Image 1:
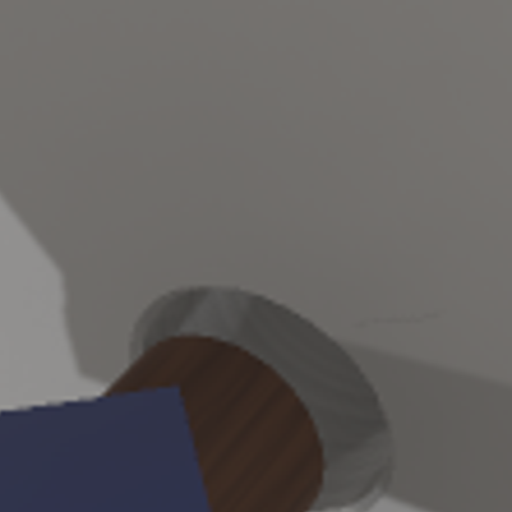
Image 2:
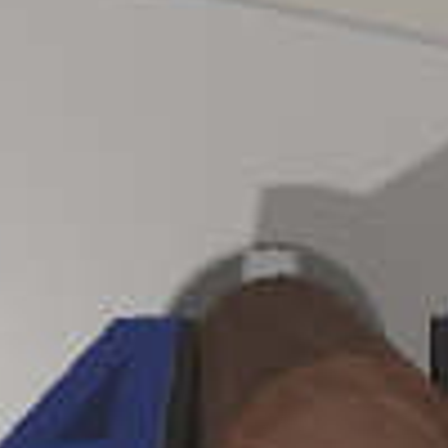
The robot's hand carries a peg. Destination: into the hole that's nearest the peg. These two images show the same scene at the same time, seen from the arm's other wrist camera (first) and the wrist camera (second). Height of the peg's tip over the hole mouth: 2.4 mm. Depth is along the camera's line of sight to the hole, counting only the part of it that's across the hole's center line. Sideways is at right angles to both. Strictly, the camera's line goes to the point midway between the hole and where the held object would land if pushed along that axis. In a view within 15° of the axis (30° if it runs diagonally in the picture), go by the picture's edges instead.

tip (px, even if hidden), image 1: [234, 419]
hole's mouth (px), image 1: [257, 408]
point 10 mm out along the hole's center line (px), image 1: [190, 501]
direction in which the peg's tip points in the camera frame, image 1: [0.50, -0.37, 0.78]
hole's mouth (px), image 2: [270, 365]
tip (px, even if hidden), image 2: [279, 364]
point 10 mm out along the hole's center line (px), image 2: [266, 384]
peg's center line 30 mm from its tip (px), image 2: [316, 434]
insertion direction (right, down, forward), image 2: [0.00, 0.15, 0.99]
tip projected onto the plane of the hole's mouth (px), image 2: [279, 360]
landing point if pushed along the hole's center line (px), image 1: [250, 398]
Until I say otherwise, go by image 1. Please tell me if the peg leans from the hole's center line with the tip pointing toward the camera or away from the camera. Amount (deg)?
away, 5°
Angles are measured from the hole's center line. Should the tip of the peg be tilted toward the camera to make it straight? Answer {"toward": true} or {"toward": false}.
{"toward": true}
